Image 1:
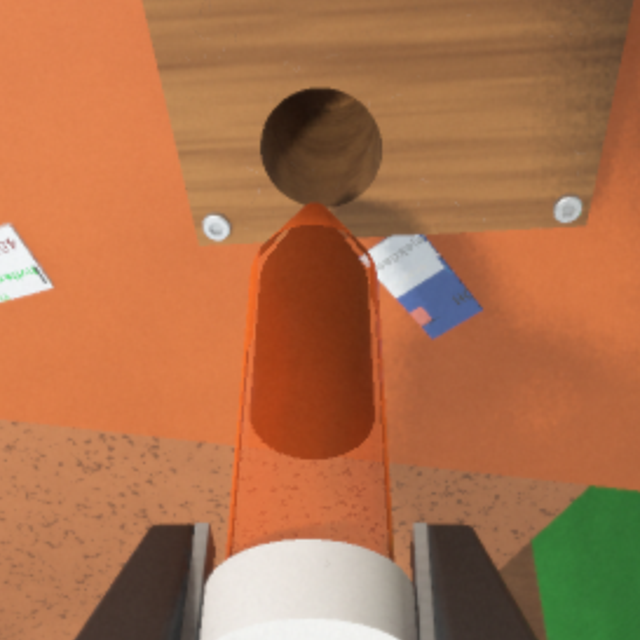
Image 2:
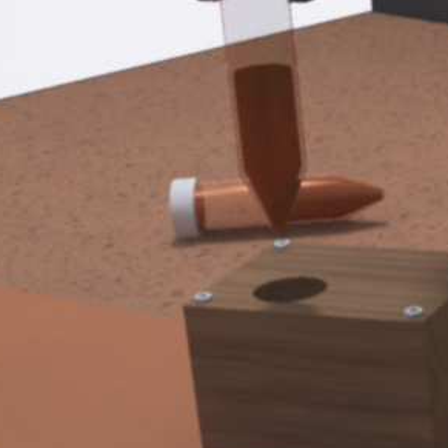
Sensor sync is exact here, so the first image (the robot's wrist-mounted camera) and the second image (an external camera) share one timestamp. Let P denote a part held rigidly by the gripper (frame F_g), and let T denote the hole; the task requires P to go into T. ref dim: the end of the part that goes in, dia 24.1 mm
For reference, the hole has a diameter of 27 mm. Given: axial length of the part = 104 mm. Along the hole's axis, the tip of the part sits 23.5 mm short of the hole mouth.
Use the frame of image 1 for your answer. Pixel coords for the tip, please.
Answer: [315, 216]
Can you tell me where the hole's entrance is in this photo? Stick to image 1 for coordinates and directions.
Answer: [321, 151]
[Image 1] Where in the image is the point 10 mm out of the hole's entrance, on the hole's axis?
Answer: [320, 176]
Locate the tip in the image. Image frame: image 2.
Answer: [279, 227]
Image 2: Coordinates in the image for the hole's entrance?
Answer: [290, 289]
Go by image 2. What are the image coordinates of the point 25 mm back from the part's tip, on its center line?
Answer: [272, 159]
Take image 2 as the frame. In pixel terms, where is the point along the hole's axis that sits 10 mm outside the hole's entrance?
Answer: [287, 263]
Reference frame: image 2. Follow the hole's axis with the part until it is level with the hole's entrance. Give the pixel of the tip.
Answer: [286, 289]
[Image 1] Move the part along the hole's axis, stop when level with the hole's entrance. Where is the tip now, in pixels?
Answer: [317, 154]
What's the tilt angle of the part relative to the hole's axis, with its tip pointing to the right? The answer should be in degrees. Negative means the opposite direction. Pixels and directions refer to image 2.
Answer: -1
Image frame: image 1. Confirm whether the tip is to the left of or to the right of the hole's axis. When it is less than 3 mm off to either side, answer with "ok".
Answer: ok
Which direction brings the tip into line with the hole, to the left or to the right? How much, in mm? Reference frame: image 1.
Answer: Right, 1 mm
